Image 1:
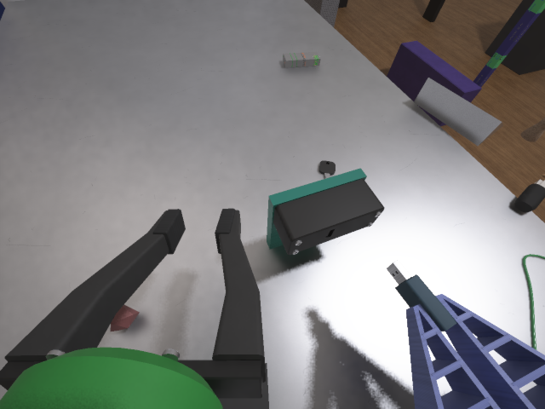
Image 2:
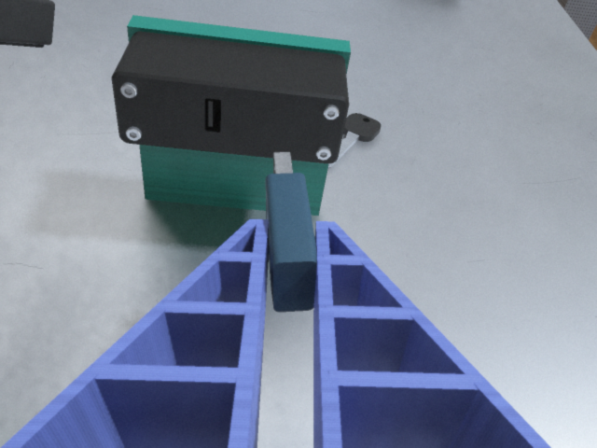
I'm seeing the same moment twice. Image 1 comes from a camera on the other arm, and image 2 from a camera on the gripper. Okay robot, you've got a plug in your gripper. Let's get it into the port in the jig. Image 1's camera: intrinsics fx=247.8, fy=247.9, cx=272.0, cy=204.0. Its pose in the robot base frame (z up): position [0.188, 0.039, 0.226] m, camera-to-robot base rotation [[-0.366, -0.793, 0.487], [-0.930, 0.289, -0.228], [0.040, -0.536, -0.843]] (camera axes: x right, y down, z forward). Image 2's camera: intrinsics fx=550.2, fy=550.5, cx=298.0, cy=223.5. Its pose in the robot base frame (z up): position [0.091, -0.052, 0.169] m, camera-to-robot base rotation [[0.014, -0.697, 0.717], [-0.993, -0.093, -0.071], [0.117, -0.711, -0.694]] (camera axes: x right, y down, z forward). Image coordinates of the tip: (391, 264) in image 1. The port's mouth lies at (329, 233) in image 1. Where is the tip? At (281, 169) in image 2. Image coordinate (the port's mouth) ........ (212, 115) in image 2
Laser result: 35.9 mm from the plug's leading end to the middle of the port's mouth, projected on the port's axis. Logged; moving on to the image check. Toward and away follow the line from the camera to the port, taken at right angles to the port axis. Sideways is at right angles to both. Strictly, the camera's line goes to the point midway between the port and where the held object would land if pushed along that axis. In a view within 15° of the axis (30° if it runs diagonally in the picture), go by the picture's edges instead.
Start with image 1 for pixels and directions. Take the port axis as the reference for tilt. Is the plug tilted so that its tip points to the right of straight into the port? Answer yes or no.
no
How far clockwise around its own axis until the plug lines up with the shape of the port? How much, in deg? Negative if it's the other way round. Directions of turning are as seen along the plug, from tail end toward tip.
+5
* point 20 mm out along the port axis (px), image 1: (343, 258)
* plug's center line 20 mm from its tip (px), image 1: (414, 293)
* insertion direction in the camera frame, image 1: [-0.37, -0.79, 0.49]
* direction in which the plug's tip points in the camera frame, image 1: [-0.46, -0.75, 0.48]
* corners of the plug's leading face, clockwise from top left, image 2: (273, 151), (290, 151), (289, 186), (273, 187)
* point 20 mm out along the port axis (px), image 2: (204, 153)
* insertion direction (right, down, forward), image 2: [0.01, -0.70, 0.72]
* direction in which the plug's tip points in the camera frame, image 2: [-0.09, -0.69, 0.72]
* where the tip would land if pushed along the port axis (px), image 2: (285, 98)
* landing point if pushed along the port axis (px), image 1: (361, 217)
